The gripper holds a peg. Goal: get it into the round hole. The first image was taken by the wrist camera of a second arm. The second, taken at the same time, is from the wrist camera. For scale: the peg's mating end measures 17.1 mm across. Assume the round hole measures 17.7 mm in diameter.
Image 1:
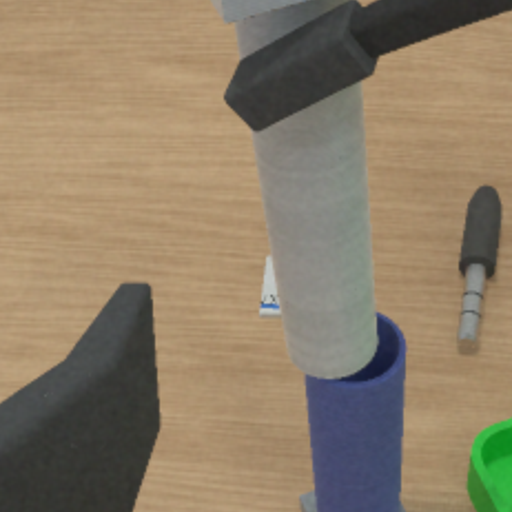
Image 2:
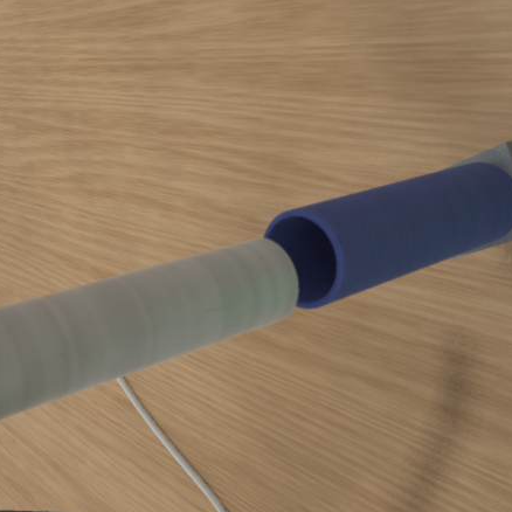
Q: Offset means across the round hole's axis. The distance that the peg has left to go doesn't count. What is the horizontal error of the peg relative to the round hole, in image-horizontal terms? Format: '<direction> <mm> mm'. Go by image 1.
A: left 4.2 mm

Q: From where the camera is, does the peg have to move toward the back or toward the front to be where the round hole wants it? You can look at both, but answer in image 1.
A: back

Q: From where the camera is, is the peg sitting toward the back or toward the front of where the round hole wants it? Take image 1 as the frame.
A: front

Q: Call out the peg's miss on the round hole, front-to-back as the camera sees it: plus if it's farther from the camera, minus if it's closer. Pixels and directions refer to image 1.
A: -3.2 mm

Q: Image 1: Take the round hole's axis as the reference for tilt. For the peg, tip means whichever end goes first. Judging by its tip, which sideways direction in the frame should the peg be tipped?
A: Left

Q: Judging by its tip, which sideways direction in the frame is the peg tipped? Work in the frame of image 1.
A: Right

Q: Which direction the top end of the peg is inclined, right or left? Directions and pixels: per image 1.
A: It is inclined to the left.
